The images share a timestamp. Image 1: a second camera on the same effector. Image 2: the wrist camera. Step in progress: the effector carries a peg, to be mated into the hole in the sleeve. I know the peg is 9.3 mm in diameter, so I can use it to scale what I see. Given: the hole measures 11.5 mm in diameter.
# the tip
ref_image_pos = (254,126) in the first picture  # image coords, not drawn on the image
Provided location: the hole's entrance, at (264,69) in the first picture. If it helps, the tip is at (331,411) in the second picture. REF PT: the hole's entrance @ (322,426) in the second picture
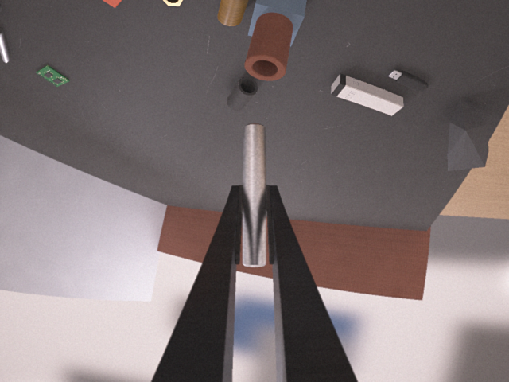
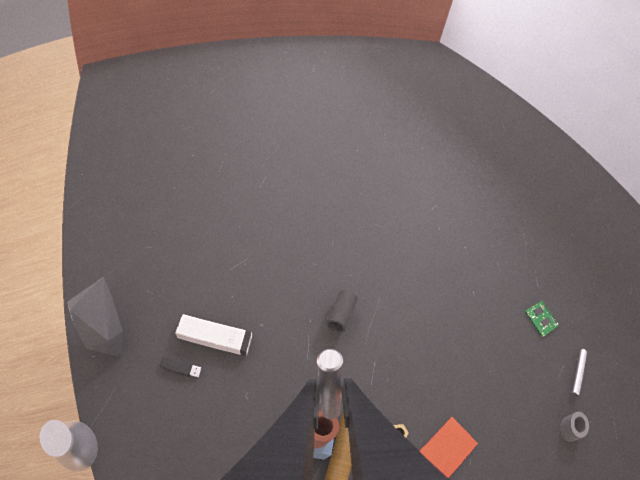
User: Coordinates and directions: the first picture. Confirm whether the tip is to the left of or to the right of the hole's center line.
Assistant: right
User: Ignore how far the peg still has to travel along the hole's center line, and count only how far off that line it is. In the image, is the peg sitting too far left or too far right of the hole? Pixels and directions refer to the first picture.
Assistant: Right
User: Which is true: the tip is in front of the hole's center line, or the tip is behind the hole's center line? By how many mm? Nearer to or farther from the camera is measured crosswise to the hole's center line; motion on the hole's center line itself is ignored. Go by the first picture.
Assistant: 2.0 mm behind
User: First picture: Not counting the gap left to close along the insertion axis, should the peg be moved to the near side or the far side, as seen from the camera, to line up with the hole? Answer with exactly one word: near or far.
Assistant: near
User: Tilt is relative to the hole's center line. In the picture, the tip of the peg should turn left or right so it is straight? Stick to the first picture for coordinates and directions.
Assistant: right
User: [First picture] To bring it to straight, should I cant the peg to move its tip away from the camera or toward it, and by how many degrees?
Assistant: Tip away from the camera, 5.6°
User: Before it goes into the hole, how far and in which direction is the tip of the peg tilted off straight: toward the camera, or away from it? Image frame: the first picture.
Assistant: 5.6° toward the camera
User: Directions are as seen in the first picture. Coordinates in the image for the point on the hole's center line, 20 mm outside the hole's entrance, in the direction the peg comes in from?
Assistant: (256,106)
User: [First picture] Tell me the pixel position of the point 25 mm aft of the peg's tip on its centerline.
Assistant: (254,186)
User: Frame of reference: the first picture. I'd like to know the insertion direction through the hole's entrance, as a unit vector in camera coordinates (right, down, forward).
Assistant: [0.18, -0.96, 0.23]
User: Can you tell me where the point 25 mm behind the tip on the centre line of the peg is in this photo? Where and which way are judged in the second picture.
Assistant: (330,391)
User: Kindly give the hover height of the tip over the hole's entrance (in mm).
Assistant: 28.5
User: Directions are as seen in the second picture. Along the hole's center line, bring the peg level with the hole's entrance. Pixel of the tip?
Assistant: (321,422)
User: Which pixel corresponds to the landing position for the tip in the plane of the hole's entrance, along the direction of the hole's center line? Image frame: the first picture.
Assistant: (266,72)
